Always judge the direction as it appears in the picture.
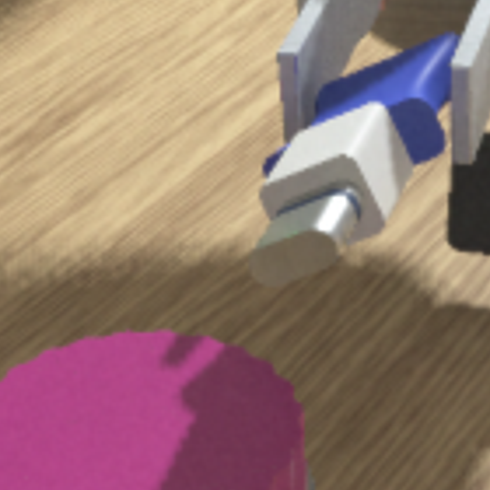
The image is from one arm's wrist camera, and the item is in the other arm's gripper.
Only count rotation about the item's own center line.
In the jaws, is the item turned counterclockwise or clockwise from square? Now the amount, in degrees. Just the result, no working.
counterclockwise, 26 degrees
